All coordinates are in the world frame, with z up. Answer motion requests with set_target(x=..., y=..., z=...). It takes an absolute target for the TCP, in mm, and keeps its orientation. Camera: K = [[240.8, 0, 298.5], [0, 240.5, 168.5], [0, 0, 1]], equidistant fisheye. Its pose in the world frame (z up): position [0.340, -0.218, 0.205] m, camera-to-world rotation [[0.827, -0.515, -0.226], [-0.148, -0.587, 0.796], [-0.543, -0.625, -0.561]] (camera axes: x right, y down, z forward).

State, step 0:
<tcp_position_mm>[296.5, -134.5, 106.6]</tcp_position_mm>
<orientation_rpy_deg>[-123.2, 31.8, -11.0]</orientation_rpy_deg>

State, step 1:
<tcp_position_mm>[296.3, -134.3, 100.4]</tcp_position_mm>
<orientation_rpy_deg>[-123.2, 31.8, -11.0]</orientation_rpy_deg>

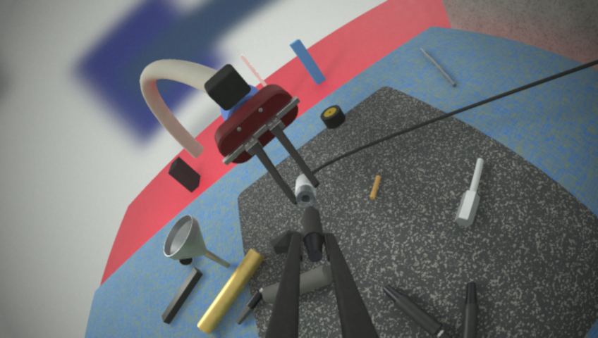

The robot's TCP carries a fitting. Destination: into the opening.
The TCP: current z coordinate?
100.4 mm
